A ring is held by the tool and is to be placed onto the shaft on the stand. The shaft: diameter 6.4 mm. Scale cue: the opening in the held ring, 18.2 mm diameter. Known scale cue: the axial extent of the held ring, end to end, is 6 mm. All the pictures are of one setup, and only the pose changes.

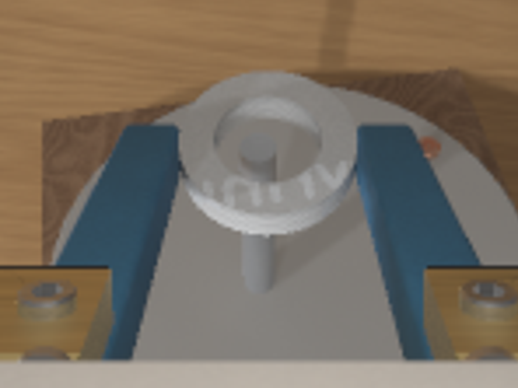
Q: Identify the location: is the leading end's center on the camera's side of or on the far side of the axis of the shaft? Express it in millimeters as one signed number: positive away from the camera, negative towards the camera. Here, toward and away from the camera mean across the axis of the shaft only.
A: -3.0

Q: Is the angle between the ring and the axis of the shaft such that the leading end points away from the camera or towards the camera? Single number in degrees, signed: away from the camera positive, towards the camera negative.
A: +0.4
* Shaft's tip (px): [258, 147]

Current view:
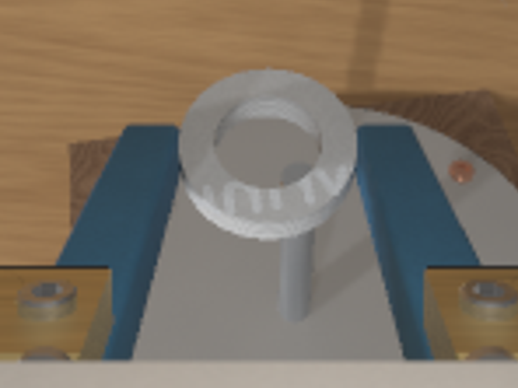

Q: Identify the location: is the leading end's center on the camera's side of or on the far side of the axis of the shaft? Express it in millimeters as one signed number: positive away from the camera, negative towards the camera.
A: +2.3

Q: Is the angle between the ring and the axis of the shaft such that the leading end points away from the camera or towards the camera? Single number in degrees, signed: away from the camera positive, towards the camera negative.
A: +5.6
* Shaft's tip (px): [299, 177]

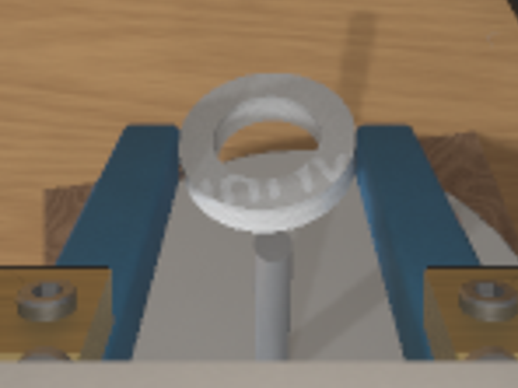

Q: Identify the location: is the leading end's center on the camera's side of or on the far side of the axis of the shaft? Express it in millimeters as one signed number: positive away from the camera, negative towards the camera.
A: +13.8

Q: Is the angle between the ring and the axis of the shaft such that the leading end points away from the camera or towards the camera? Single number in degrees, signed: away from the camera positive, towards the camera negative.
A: -2.5
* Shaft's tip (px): [273, 245]

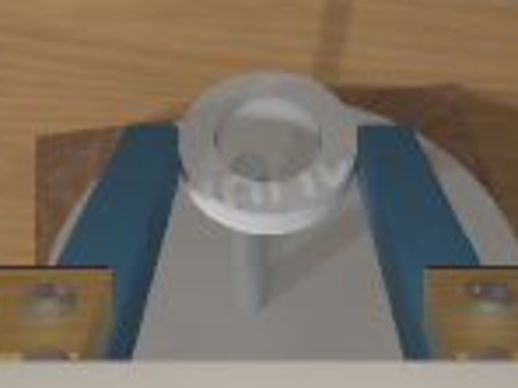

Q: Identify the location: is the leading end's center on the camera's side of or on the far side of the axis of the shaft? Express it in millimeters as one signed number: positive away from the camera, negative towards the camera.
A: -0.2

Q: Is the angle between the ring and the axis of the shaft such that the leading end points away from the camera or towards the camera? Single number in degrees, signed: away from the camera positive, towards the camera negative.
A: 0.0
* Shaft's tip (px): [249, 166]

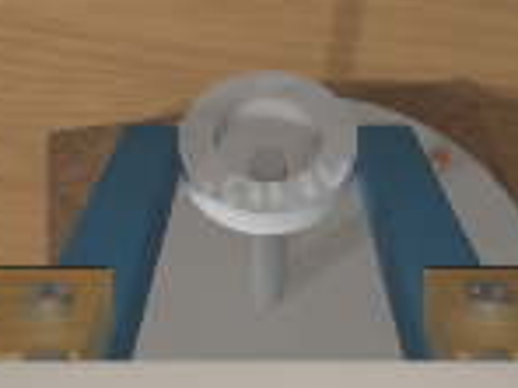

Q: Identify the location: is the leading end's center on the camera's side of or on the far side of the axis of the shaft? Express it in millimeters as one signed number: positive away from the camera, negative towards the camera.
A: 0.0

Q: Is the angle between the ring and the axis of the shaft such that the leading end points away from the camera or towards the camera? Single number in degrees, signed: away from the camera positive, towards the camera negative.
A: 0.0
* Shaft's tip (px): [267, 160]

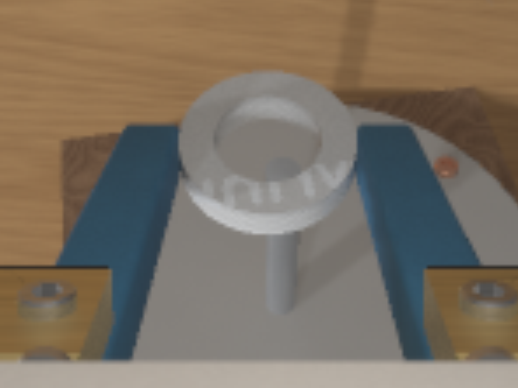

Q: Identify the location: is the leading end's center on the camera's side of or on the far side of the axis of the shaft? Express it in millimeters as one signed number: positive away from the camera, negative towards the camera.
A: -0.8

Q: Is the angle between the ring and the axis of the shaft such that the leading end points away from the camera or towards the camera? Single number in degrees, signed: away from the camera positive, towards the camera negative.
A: 0.0
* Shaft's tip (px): [283, 171]

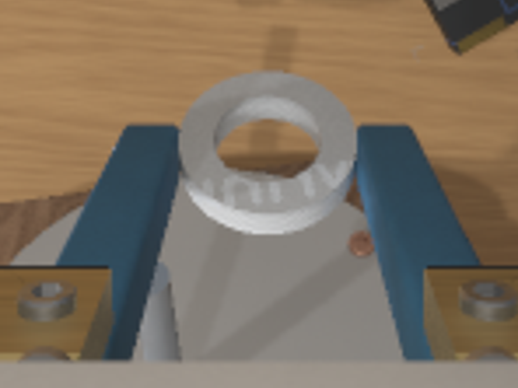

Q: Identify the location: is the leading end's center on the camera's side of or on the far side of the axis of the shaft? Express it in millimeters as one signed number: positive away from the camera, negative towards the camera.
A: +19.0

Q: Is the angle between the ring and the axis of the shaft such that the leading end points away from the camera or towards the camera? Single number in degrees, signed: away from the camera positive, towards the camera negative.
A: 0.0
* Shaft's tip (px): [149, 277]

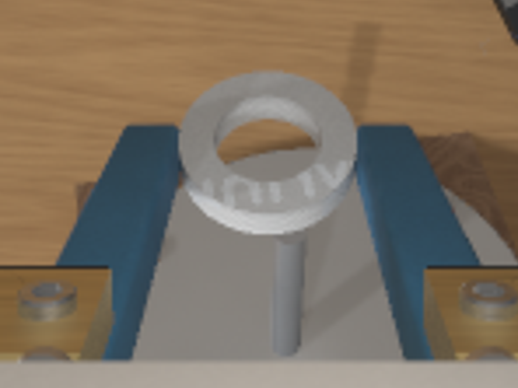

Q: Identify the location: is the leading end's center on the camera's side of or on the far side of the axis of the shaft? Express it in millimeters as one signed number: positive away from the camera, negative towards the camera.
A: -0.2

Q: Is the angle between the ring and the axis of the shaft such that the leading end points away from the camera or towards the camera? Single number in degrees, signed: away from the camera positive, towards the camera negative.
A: +0.2
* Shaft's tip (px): [289, 229]
